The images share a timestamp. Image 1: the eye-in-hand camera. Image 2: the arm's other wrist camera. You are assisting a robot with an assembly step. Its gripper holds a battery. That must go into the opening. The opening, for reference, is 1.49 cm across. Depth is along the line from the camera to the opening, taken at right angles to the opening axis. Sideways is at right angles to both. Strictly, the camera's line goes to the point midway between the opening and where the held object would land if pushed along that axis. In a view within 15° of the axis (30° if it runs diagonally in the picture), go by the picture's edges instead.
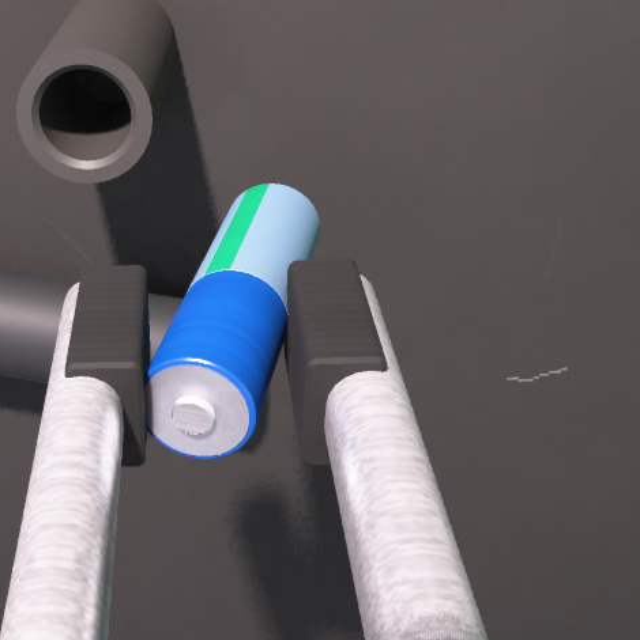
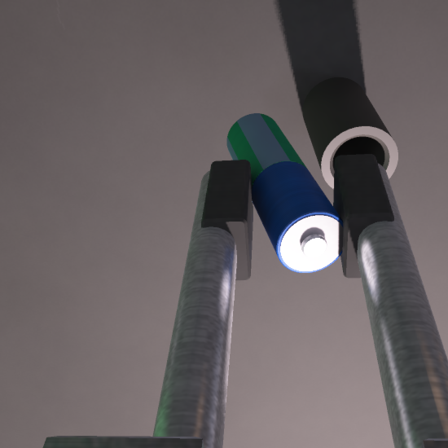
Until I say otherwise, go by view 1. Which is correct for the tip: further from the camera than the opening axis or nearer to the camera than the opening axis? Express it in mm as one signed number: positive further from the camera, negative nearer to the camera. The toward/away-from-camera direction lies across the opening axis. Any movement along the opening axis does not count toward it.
6.5
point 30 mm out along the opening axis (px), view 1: (45, 196)
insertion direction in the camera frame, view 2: [-0.01, -0.57, 0.82]
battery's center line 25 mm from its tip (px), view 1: (239, 306)
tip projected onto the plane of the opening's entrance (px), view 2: (251, 125)
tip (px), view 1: (273, 226)
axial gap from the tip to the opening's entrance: 8.8 mm
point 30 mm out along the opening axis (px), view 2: (385, 218)
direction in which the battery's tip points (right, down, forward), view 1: [0.32, -0.57, 0.76]
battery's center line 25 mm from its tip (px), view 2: (278, 183)
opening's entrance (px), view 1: (83, 118)
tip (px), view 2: (253, 138)

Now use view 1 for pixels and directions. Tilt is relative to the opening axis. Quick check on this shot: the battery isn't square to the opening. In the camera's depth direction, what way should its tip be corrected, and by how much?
Away from the camera, 2.5°
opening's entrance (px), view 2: (359, 162)
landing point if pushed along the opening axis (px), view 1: (274, 202)
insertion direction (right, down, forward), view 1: [0.17, -0.58, 0.80]
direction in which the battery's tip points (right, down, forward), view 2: [-0.18, -0.55, 0.82]

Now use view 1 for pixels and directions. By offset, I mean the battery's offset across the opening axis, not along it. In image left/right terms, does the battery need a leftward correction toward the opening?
Yes
